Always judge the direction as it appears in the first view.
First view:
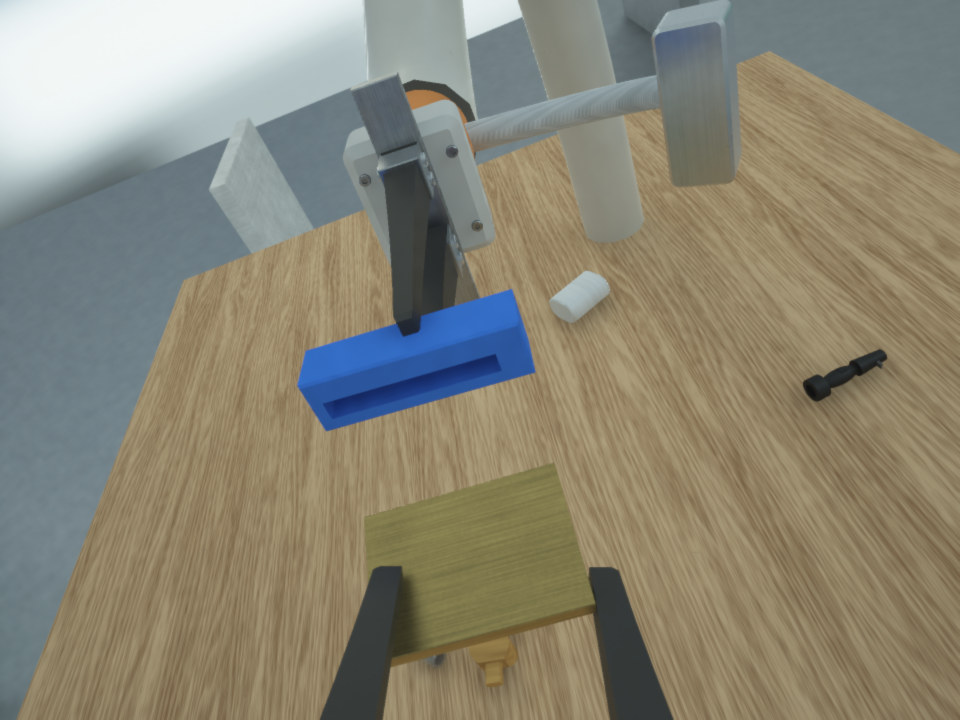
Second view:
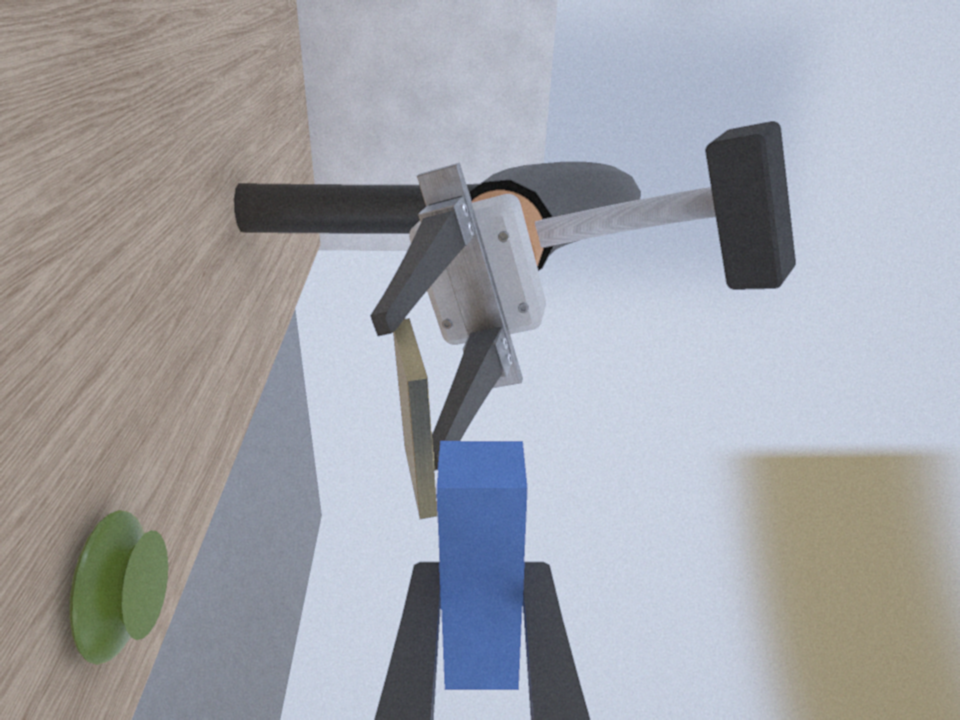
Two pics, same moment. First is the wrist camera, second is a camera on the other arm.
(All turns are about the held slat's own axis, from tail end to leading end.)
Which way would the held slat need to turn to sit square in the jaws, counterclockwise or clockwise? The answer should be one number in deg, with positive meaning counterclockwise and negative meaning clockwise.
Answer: -13
